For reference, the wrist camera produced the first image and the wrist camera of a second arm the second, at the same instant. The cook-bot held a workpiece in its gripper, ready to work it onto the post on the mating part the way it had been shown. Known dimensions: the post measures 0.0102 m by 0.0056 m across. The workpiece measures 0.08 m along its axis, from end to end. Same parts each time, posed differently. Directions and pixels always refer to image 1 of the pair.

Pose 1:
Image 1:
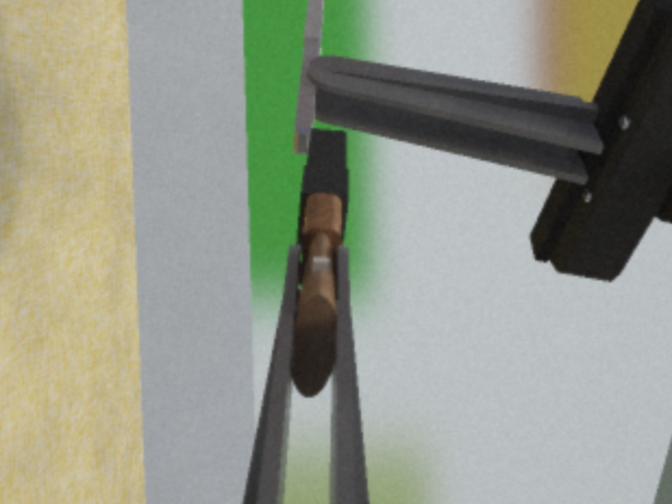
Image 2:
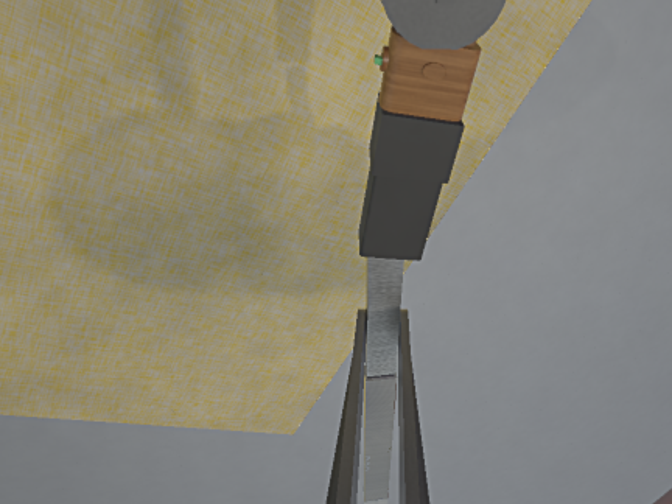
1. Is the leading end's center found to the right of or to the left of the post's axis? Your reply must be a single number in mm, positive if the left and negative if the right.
-8
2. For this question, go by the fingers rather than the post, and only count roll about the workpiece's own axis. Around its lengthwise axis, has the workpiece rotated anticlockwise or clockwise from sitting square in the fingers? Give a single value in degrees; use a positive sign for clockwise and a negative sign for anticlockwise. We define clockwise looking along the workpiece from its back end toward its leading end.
+2
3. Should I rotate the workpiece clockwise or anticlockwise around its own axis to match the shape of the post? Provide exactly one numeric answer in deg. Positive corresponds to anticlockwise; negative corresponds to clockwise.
+2
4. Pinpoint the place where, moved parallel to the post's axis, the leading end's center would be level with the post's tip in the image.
x=327, y=145

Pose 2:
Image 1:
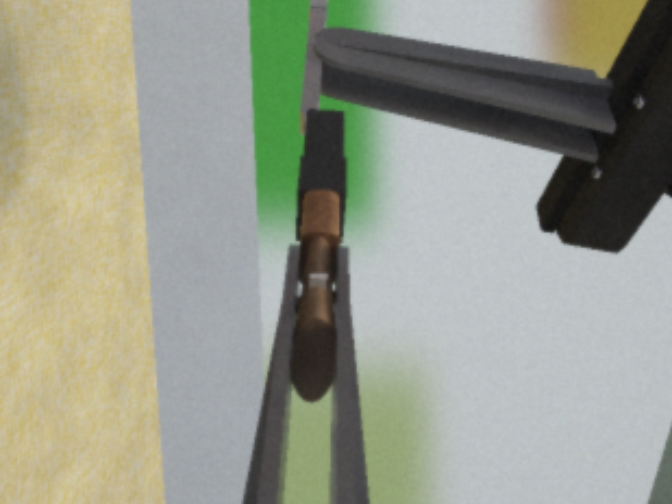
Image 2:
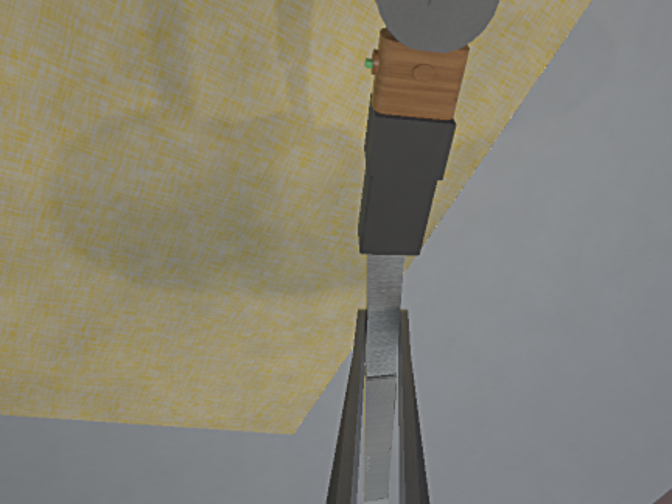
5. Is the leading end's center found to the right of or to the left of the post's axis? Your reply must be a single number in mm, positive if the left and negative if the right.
-5
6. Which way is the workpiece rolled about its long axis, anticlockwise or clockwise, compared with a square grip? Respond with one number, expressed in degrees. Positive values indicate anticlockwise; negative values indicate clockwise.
0
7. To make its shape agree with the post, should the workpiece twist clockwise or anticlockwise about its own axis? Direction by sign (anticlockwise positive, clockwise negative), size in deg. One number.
0
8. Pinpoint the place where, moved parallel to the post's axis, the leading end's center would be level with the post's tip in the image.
x=325, y=125

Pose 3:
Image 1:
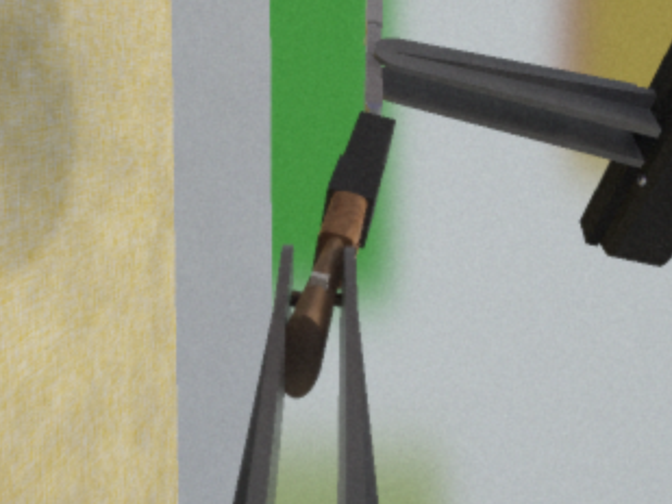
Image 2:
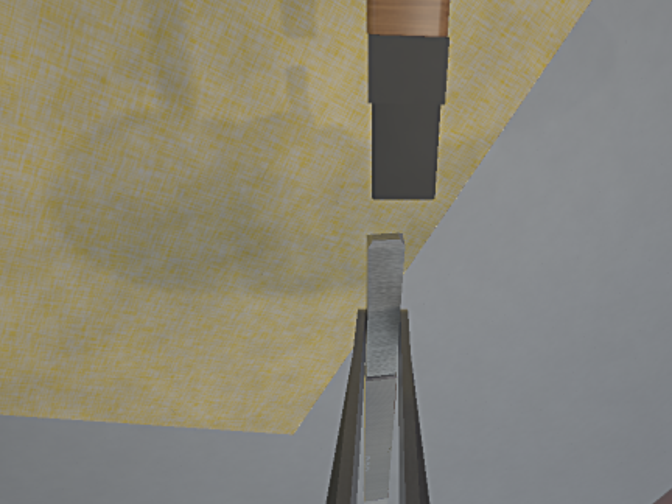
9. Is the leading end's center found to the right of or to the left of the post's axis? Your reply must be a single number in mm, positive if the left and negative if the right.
0
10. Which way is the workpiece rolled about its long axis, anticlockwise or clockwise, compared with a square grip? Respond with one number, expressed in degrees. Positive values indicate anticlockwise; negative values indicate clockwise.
-5
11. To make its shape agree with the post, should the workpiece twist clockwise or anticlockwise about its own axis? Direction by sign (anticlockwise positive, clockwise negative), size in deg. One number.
+5
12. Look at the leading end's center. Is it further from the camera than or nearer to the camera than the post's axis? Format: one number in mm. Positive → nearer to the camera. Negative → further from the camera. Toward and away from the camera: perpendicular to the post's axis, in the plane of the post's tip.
+4
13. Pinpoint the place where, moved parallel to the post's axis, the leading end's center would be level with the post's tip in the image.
x=374, y=108

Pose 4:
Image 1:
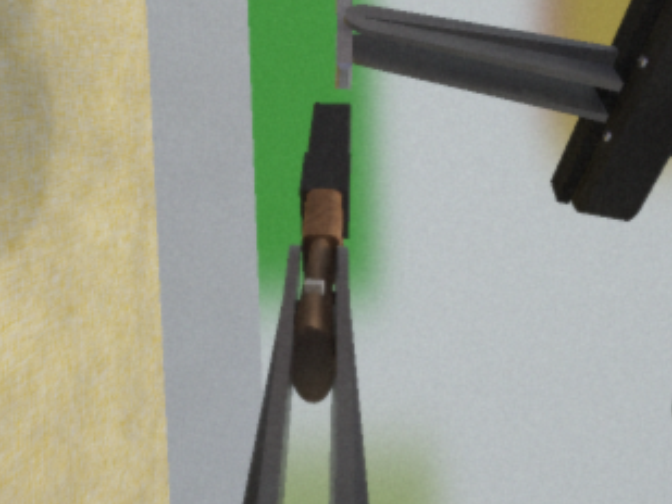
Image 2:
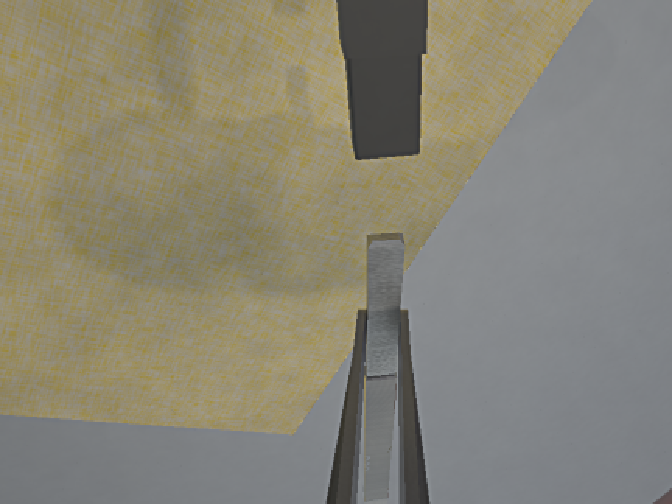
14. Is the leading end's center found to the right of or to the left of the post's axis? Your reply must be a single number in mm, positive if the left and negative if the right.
+3
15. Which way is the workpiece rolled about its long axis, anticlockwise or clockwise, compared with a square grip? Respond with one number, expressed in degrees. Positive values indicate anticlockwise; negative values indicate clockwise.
+3
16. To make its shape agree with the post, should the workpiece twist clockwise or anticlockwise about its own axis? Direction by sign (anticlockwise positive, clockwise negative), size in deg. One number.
-2
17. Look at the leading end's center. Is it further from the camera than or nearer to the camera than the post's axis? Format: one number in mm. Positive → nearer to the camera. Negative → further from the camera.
-1
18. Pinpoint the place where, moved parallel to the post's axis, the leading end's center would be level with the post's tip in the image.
x=334, y=79
